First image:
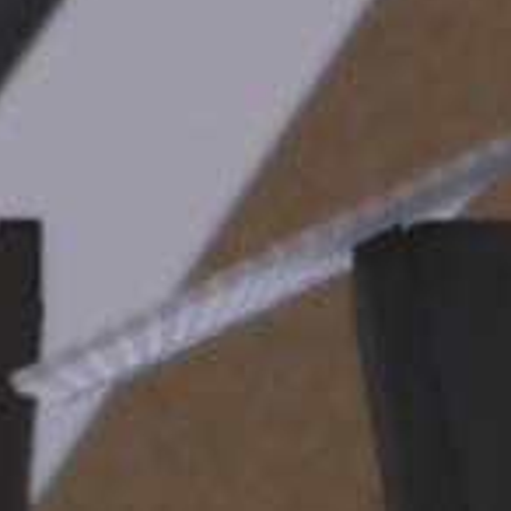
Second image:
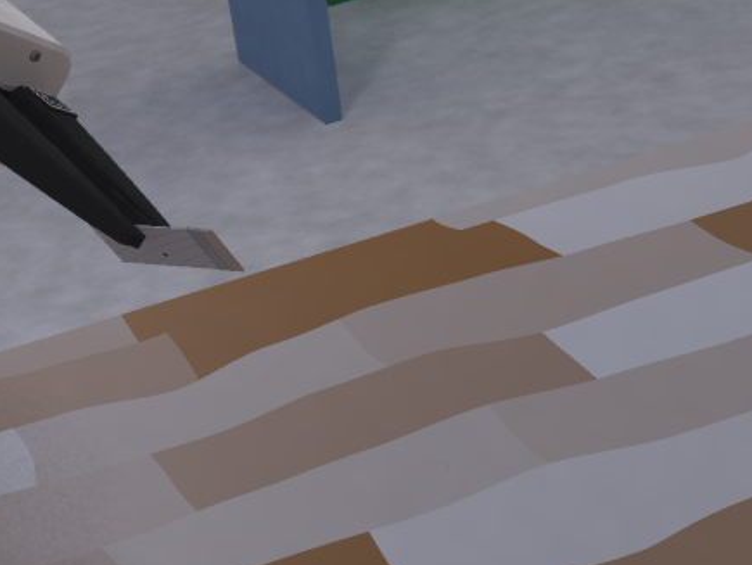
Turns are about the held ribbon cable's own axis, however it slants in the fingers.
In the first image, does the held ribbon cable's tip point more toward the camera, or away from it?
away
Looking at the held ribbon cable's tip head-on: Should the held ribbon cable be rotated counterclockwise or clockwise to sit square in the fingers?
counterclockwise
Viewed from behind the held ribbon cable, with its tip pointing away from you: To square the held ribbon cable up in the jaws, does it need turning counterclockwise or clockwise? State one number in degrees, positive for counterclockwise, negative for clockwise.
-25
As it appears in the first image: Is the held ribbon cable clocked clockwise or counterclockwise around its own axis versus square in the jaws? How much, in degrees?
25° counterclockwise
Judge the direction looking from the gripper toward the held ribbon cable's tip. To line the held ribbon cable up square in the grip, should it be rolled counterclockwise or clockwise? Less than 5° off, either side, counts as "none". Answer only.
clockwise
